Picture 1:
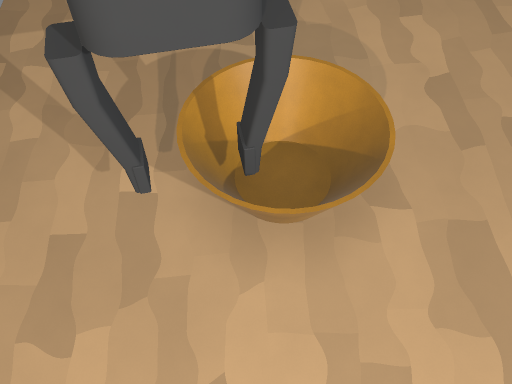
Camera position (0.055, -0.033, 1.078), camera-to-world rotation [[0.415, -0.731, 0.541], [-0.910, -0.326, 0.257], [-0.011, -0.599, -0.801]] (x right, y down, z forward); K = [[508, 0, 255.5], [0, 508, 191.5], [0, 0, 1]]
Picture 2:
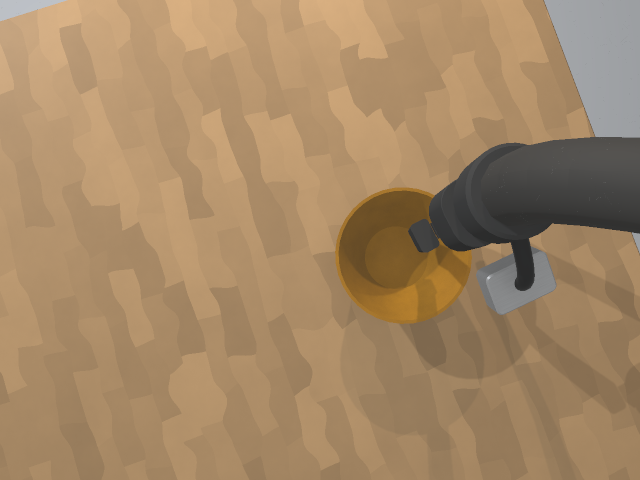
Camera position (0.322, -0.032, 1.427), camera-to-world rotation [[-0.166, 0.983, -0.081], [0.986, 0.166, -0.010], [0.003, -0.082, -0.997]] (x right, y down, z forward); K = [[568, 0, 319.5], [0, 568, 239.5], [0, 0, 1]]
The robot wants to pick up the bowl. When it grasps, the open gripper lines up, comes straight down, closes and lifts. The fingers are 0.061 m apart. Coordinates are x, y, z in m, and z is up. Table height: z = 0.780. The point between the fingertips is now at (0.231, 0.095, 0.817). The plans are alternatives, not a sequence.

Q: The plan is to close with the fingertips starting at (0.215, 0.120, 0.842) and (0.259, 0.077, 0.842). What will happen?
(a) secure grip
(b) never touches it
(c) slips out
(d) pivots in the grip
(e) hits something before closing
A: b

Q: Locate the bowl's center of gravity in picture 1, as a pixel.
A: (283, 156)

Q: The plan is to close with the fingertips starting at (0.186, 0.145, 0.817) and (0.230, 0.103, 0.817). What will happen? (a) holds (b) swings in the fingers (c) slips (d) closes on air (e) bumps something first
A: e
